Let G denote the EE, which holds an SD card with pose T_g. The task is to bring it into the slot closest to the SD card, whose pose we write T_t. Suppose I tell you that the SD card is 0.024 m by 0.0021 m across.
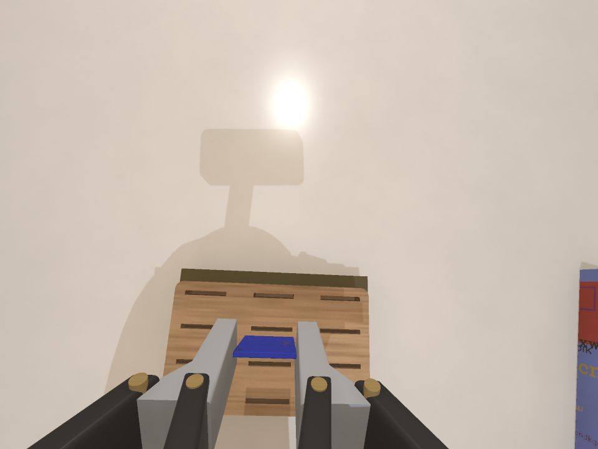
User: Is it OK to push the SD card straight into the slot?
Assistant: Yes. It's lined up and straight, so slide it straight in.
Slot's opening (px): (271,329)
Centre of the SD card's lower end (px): (269,338)
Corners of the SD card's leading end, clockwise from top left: (245,335), (293,336), (293,341), (244,339)
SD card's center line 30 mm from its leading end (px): (265,354)
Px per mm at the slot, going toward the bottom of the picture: 1.8
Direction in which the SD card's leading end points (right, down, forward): [-0.06, 0.22, 0.97]
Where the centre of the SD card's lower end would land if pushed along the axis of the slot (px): (271,329)
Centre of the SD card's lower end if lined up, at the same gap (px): (269,338)
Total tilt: 0 degrees
